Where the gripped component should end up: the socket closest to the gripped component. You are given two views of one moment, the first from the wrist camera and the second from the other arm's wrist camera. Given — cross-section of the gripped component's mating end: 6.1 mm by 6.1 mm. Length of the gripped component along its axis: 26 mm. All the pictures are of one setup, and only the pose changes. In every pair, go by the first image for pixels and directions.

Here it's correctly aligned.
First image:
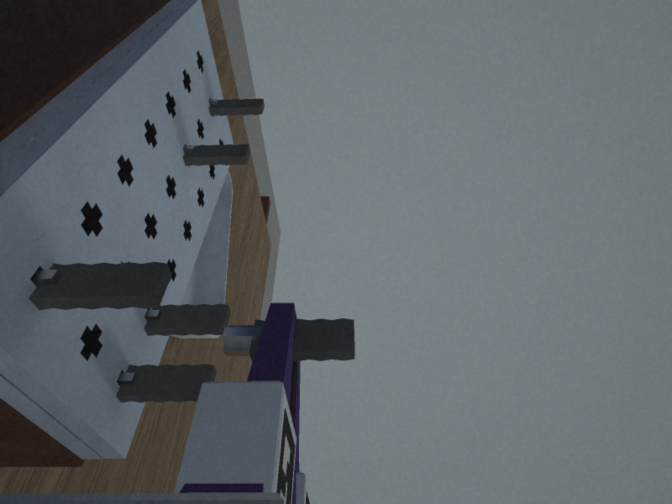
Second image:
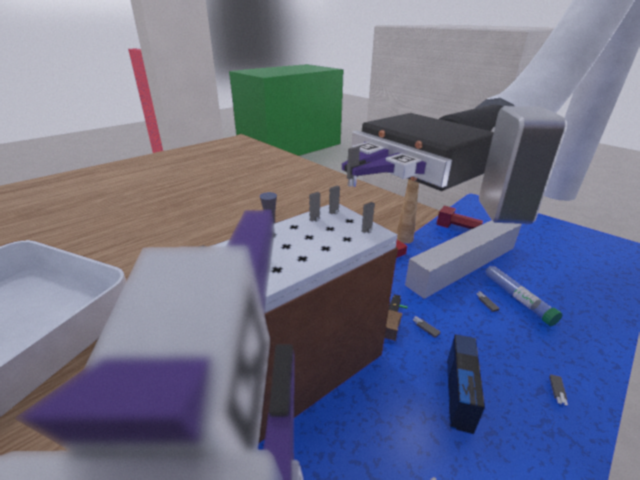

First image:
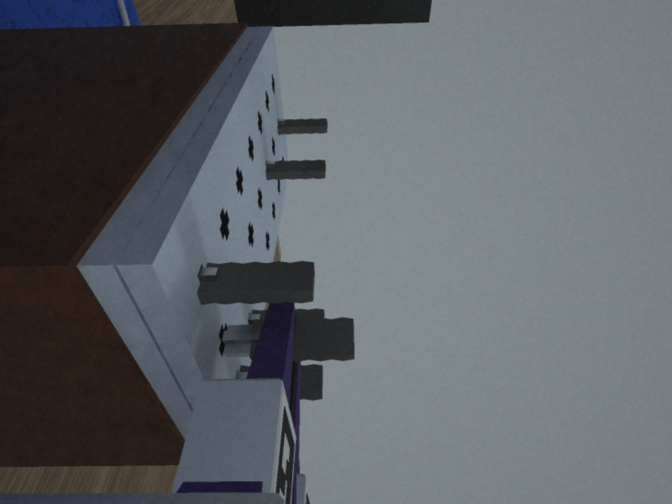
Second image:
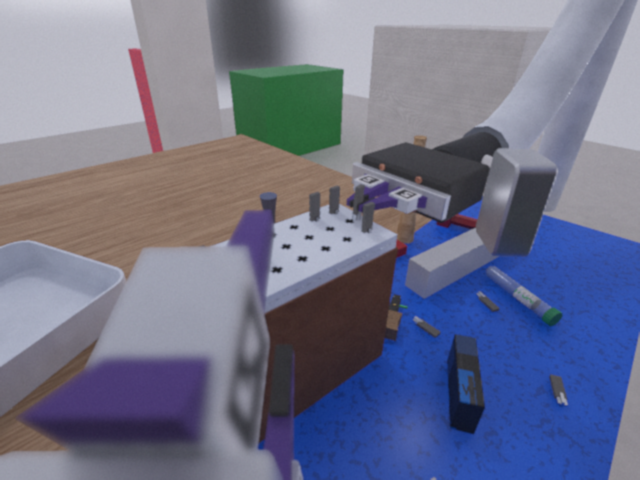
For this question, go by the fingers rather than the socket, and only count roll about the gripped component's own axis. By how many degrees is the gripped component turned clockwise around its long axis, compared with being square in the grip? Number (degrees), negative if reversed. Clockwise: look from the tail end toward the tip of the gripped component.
-12.6
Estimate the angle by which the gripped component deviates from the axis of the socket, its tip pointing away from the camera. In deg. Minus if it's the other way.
2.2
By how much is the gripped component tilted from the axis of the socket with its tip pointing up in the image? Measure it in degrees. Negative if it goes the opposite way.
-0.1
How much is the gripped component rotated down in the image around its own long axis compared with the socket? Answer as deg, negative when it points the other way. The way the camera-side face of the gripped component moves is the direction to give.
15.7

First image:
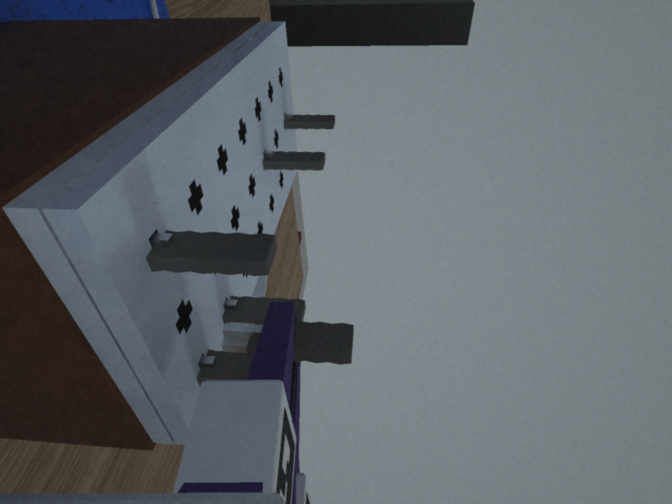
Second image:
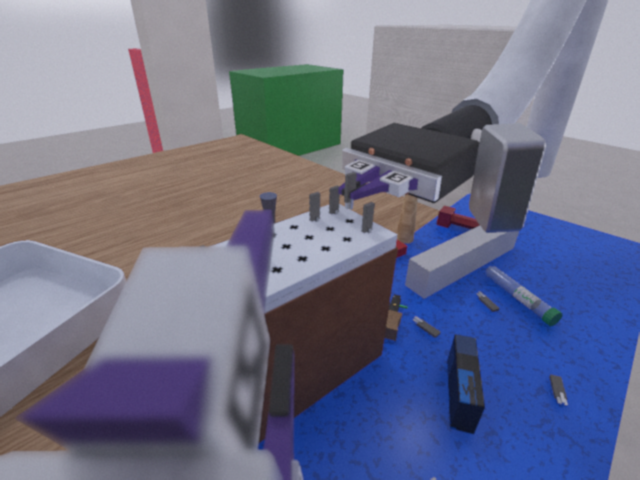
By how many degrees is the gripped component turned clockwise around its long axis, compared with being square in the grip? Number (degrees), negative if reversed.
6.2
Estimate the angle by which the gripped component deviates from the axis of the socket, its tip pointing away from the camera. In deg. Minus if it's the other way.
0.0
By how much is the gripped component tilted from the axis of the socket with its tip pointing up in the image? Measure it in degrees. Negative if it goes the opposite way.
0.0
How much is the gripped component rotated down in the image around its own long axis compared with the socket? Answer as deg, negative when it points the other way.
-0.5

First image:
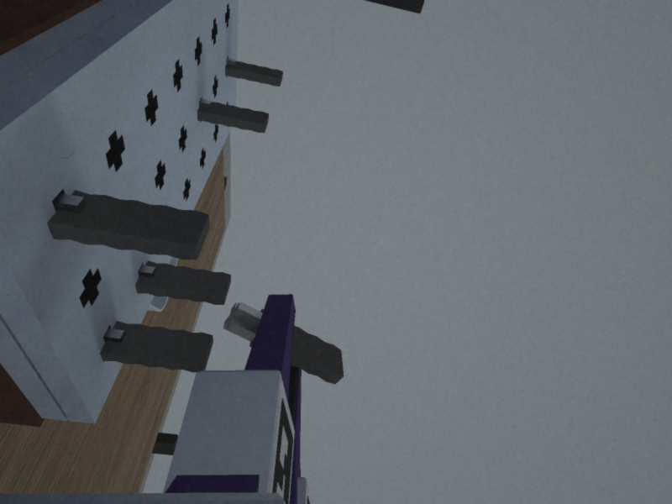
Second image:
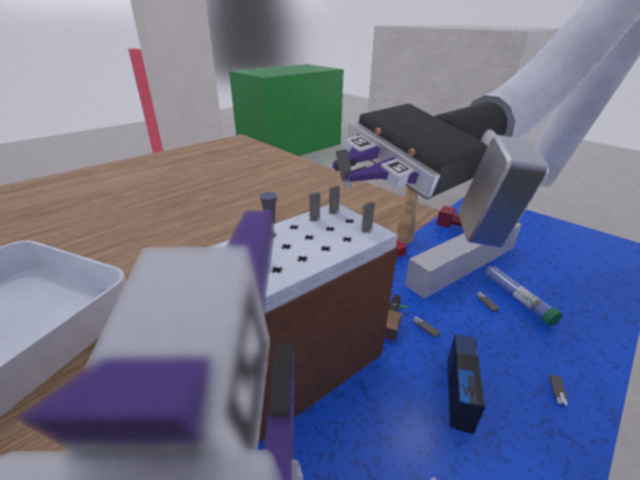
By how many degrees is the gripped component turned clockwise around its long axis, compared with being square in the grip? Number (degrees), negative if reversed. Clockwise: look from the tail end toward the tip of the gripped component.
15.2
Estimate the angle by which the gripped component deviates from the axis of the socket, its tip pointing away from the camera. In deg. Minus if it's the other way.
-19.5
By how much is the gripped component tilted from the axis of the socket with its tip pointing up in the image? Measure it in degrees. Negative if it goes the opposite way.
17.4
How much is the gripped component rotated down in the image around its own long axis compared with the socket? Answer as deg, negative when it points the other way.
-13.2
